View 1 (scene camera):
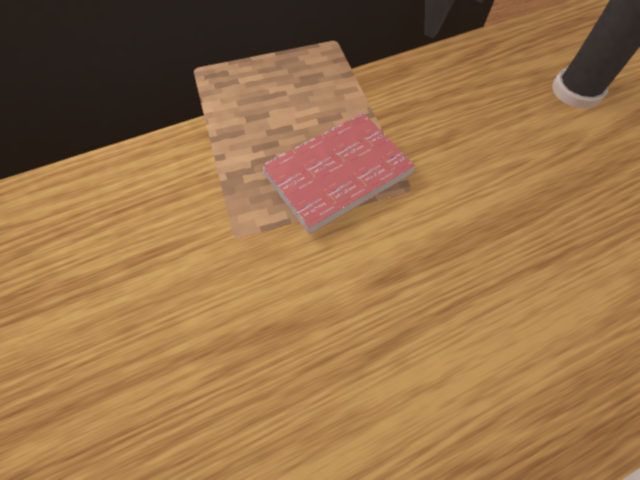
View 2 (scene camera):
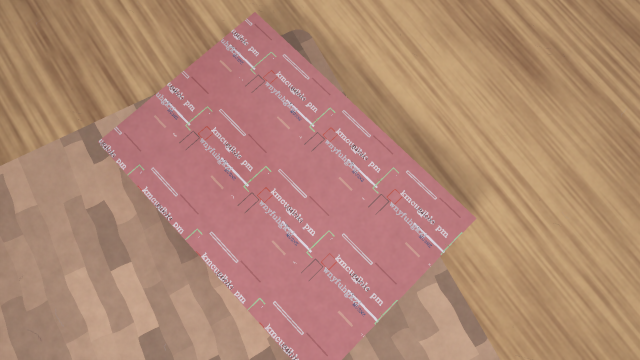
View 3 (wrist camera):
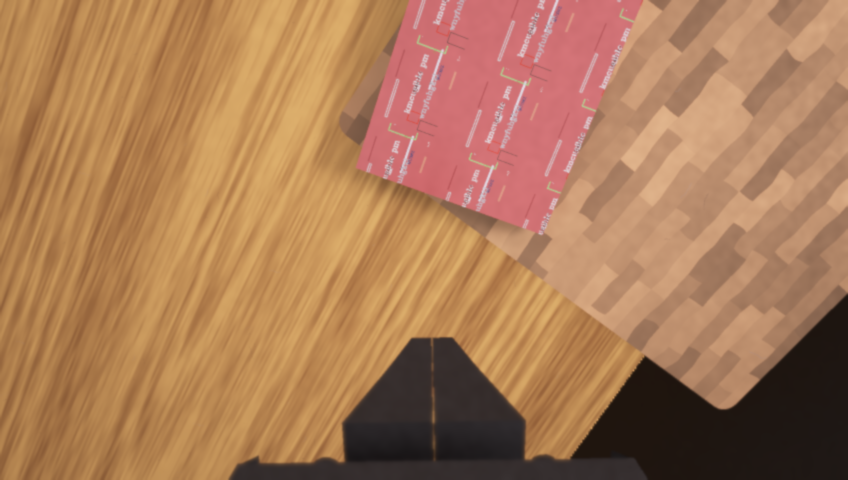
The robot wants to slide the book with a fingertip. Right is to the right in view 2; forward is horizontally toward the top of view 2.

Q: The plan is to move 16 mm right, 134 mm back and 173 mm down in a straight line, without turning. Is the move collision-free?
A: Yes.
